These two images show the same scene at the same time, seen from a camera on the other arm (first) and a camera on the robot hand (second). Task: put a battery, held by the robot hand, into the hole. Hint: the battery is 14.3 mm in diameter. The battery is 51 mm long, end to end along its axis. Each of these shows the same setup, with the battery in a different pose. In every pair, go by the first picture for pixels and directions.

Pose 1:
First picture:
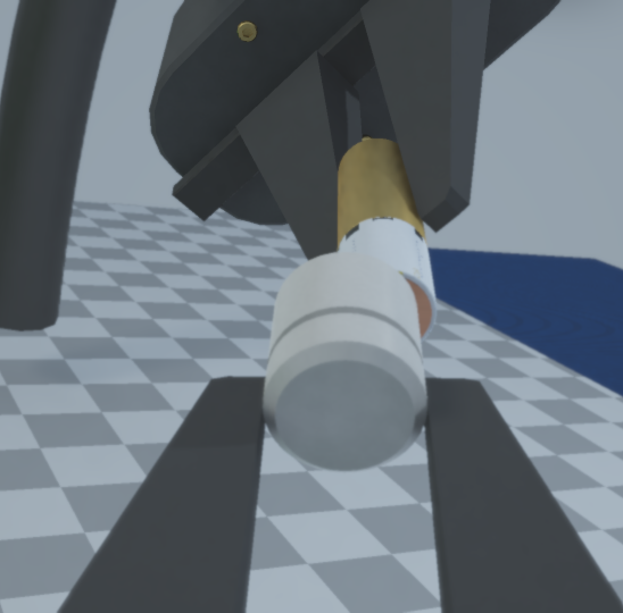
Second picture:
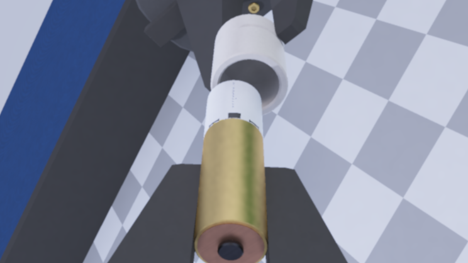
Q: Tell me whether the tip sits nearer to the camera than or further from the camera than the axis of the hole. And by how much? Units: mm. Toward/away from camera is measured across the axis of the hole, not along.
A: 1.0 mm further
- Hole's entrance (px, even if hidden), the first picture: [345, 313]

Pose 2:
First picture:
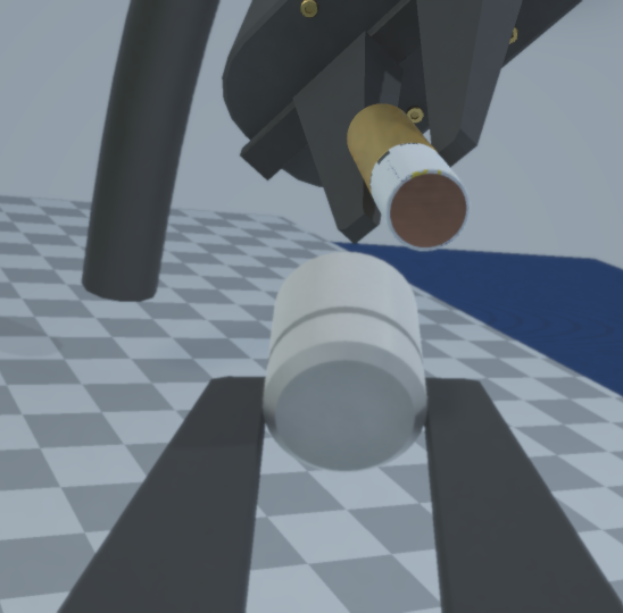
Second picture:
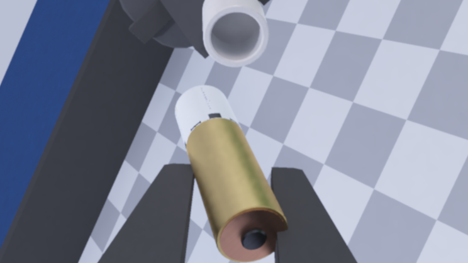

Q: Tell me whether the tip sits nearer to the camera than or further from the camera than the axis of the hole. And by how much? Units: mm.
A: 0.7 mm nearer
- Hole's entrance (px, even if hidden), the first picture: [345, 313]
